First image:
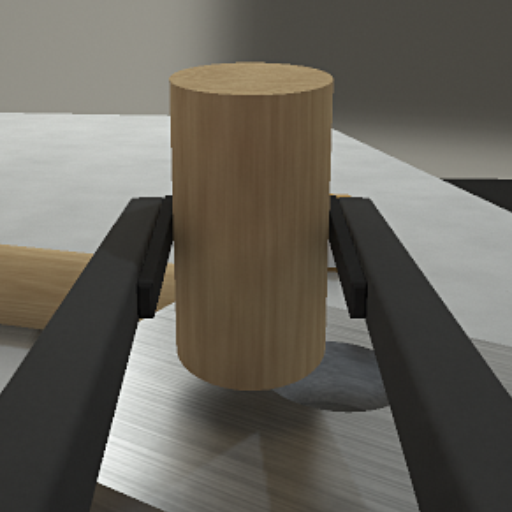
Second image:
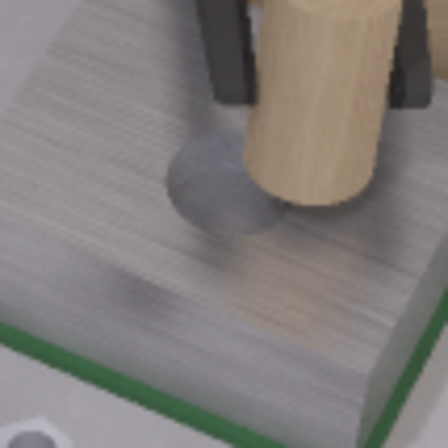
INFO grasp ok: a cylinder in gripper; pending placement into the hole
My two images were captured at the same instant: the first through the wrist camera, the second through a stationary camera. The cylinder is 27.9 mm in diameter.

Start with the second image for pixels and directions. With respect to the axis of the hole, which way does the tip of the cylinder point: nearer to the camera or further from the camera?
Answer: Nearer
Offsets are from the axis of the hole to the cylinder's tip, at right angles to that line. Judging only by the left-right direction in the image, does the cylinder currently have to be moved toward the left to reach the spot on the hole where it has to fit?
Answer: Yes
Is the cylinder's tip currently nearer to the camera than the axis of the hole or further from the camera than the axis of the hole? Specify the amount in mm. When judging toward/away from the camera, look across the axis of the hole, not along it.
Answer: 4 mm further
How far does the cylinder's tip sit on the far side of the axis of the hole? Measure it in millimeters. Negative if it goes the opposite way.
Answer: 4
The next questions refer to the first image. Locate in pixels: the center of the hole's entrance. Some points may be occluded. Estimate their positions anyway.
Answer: (334, 372)
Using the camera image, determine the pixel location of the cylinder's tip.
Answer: (250, 342)
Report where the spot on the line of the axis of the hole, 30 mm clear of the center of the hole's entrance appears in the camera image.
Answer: (341, 218)
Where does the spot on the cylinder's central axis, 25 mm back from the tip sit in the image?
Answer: (250, 218)
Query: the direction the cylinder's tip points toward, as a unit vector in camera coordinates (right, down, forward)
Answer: [0.00, 0.97, 0.23]
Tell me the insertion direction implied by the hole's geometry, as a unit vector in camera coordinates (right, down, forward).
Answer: [-0.03, 1.00, 0.08]
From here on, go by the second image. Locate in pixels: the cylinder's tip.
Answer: (308, 159)
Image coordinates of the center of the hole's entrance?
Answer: (231, 183)
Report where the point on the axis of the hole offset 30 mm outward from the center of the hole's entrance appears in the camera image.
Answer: (241, 94)
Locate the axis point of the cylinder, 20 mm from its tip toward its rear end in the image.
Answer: (319, 89)
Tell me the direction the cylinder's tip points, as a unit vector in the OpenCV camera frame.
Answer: [-0.10, 0.74, 0.67]
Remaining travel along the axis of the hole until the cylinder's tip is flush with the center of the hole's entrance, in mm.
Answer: 6 mm
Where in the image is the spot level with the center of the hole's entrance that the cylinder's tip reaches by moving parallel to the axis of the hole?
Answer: (305, 177)
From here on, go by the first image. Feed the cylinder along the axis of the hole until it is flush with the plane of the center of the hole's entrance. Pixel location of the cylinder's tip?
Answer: (249, 374)
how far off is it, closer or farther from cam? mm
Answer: closer, 3 mm
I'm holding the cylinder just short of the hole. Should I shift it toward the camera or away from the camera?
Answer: I should shift it away from the camera.
